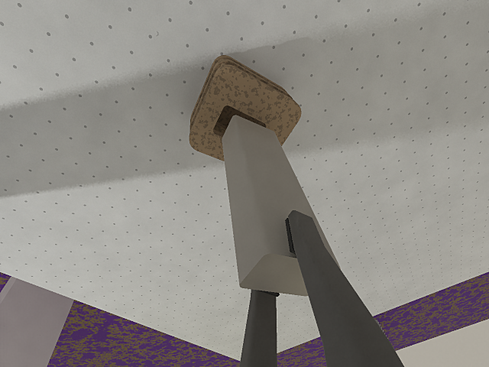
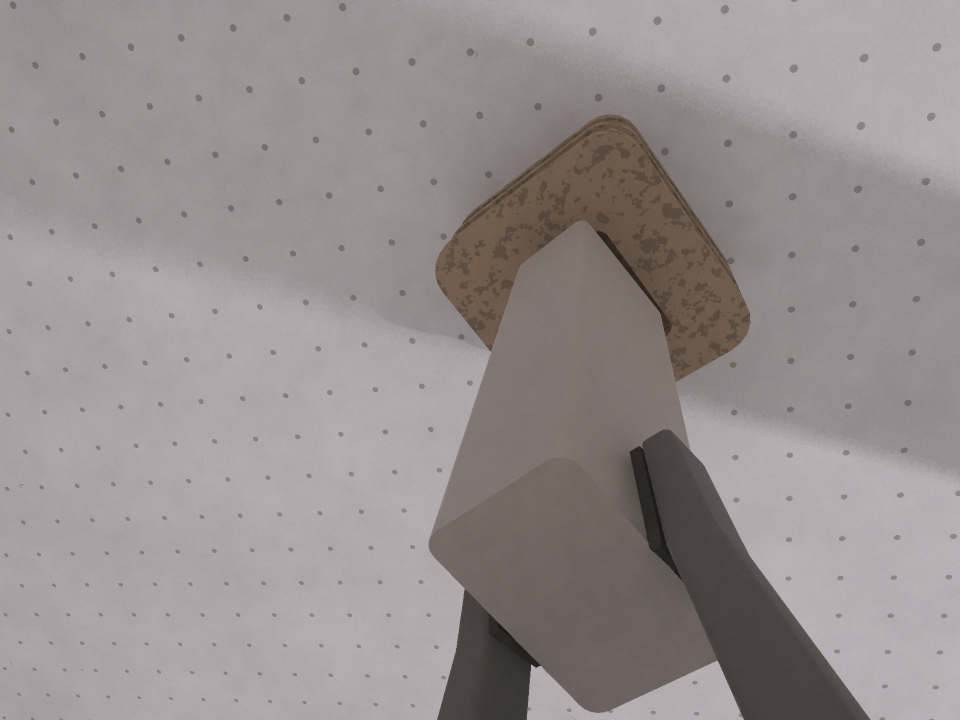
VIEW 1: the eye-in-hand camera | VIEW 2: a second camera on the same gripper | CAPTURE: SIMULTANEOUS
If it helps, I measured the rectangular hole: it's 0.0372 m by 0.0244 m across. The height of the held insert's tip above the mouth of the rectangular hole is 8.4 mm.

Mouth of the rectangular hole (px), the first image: [239, 128]
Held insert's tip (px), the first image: [248, 136]
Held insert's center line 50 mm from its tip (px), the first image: [260, 175]
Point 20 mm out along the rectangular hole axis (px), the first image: [243, 140]
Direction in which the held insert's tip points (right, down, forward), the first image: [-0.14, -0.64, 0.75]
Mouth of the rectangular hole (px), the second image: [603, 302]
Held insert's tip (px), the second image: [589, 294]
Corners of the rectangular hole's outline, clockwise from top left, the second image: [530, 275], [601, 226], [676, 329], [604, 372]
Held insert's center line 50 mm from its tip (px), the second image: [587, 370]
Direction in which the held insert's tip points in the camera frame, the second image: [0.14, -0.40, 0.90]
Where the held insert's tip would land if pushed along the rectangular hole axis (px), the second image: [590, 284]
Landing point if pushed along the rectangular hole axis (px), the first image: [246, 132]
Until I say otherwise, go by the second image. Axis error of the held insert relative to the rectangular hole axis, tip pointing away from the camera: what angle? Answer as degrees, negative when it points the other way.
1
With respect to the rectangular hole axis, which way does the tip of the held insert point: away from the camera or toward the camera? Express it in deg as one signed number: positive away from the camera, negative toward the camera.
1
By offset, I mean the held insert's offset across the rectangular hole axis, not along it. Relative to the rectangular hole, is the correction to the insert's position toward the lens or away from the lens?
Away from the lens
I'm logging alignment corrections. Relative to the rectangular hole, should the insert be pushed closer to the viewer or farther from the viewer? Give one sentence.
It should be pushed farther from the viewer.
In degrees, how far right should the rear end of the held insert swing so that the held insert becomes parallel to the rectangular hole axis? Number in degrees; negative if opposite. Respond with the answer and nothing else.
-1
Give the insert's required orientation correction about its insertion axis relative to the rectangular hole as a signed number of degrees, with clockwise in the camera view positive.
2°
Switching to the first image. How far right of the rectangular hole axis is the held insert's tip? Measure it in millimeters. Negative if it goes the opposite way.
4.5
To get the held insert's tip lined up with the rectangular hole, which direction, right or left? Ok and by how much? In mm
Left, 4.5 mm
